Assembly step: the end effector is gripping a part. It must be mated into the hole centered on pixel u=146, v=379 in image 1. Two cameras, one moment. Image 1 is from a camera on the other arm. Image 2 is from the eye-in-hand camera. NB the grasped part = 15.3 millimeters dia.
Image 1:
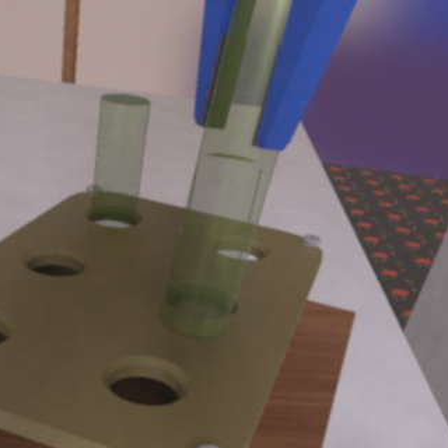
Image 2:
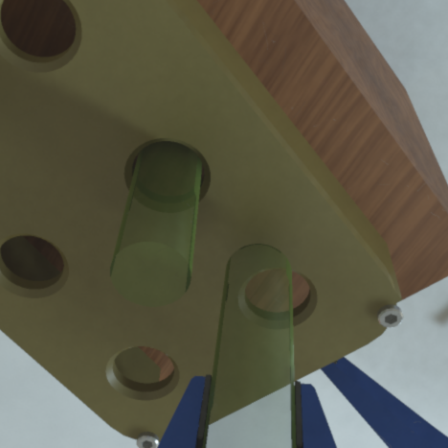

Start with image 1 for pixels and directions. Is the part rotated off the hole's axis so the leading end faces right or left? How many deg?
left, 4 degrees

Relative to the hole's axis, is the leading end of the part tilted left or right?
left

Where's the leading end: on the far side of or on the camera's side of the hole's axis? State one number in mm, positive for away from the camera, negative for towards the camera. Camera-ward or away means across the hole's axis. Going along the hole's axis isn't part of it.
+13.4

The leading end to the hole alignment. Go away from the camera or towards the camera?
towards

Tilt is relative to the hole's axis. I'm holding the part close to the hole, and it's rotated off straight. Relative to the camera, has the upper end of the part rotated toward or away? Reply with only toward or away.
away

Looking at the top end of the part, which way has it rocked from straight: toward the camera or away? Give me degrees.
Away from the camera, 7°

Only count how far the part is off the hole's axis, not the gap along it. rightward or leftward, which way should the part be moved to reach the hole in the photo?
leftward

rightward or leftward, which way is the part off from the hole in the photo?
rightward
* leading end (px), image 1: (191, 325)
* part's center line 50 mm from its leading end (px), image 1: (257, 83)
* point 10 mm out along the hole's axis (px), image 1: (152, 340)
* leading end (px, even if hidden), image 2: (258, 270)
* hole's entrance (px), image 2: (277, 299)
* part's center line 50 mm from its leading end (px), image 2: (250, 420)
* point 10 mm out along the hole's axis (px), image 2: (279, 326)
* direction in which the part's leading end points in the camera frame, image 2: [0.08, -0.38, 0.92]
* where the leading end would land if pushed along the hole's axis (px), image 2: (258, 250)
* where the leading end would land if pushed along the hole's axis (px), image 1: (186, 354)

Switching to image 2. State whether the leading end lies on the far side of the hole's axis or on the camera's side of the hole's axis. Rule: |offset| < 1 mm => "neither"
camera's side

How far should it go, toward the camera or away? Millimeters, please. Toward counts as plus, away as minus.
-15.0 mm

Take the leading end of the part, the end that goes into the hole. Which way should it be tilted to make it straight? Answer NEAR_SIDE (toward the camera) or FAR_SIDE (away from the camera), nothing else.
NEAR_SIDE

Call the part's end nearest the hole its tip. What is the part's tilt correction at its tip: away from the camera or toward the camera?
The tip needs 7° toward the camera.
